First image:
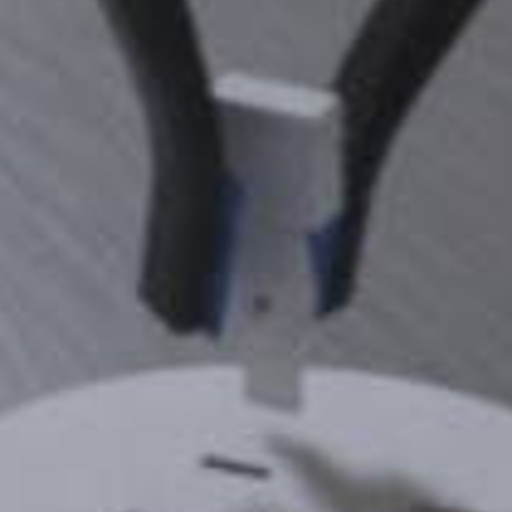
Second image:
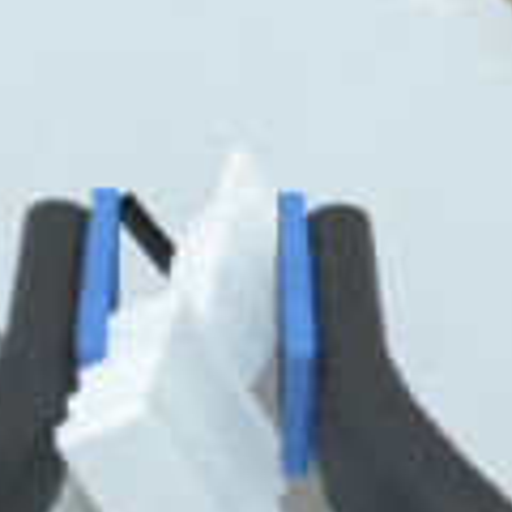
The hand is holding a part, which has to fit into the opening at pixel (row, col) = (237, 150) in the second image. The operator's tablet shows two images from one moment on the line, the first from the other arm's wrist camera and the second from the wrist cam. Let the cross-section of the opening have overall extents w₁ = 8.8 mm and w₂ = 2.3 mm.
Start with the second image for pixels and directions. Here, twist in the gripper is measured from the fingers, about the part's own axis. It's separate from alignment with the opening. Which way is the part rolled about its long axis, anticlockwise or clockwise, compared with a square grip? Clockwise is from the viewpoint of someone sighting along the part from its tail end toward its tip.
Anticlockwise
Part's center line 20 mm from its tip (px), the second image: (220, 319)
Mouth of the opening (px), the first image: (235, 467)
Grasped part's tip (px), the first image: (273, 406)

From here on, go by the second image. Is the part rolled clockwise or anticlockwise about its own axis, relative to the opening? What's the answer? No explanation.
Clockwise

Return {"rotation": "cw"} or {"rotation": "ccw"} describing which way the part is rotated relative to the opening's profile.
{"rotation": "cw"}
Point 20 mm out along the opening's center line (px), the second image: (129, 355)
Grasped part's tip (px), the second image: (262, 184)
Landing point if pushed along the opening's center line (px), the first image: (272, 429)
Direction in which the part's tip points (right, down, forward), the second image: [0.17, -0.33, 0.93]

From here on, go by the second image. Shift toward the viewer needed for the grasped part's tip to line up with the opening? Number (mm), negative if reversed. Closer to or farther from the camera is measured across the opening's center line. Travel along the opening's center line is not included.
-7.8
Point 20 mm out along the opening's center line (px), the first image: (242, 318)

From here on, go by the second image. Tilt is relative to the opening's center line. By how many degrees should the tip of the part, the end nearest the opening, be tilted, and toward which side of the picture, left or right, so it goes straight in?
7° to the left

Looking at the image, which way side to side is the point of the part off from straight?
Right
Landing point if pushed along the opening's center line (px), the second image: (263, 168)
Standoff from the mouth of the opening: 3.3 mm
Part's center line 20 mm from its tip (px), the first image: (272, 270)

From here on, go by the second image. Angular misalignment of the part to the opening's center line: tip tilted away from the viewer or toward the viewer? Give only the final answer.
Toward
